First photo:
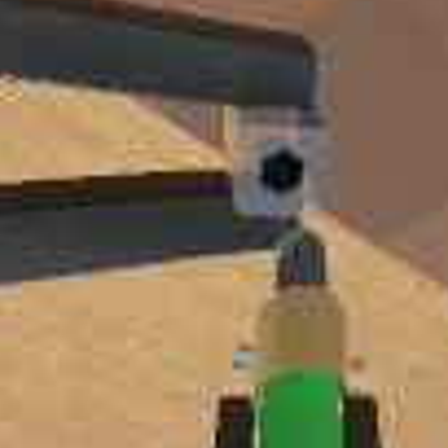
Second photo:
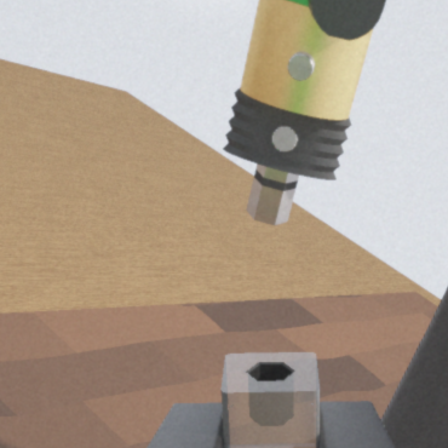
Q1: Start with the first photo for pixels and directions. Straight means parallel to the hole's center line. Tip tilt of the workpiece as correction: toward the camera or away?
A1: As correction, the tip should be tilted 12° away from the camera.
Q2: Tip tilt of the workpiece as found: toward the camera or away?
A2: As found, the tip is tilted 12° toward the camera.
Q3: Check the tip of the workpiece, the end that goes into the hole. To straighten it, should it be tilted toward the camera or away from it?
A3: Away from it
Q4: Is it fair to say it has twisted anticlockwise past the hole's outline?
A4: No
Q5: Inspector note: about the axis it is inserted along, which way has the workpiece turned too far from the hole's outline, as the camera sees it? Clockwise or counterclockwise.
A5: clockwise
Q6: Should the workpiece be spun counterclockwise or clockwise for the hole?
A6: Counterclockwise
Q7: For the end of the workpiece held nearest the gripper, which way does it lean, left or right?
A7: left
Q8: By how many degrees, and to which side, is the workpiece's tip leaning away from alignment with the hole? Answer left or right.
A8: 10 degrees, right
